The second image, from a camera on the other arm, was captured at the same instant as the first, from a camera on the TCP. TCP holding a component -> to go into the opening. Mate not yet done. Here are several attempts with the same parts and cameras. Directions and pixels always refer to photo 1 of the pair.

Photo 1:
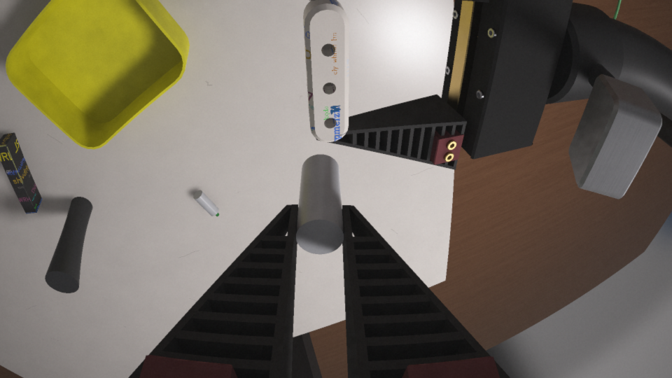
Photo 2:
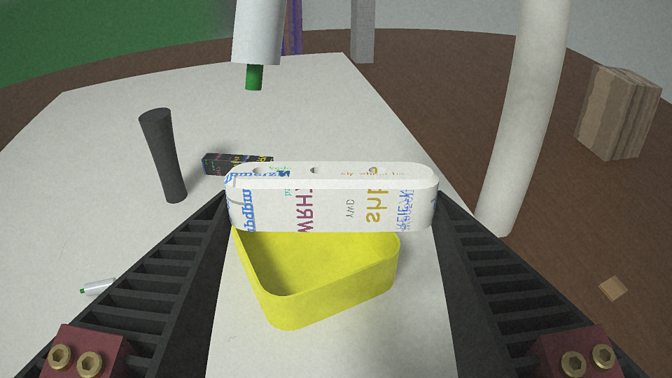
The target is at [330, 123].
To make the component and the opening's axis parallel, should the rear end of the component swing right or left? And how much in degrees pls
4° right
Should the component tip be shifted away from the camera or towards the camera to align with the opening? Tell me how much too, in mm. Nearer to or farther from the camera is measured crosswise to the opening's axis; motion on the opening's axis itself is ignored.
2 mm towards
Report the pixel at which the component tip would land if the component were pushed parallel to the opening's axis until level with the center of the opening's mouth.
[316, 128]
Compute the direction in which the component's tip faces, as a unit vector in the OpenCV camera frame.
[-0.03, -0.58, 0.81]

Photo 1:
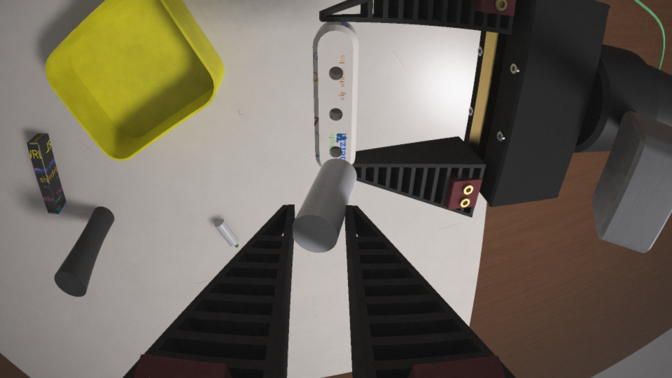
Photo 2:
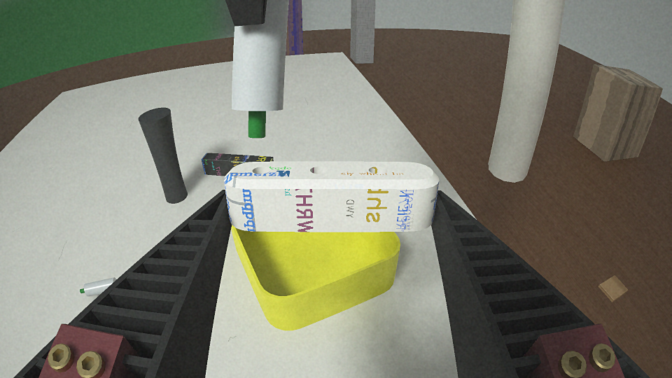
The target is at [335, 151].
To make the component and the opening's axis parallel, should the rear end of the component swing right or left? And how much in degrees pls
9° right
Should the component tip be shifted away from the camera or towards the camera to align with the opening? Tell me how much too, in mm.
0 mm
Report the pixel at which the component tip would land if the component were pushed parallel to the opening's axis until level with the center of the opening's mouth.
[342, 152]
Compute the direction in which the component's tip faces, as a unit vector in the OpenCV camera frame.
[0.20, -0.51, 0.84]

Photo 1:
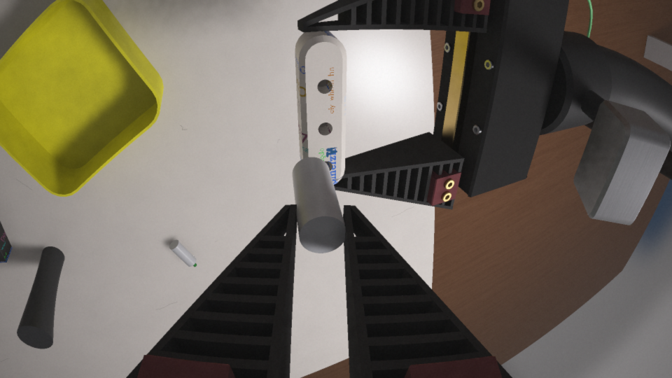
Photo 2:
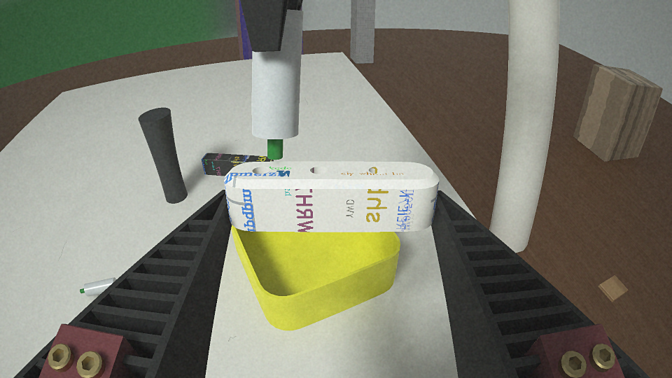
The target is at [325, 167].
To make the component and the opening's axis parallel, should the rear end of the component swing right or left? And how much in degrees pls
2° right
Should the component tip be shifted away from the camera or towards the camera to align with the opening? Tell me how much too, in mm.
5 mm away
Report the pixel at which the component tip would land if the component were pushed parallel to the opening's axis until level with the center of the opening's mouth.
[308, 162]
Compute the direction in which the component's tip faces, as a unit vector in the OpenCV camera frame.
[-0.15, -0.53, 0.83]
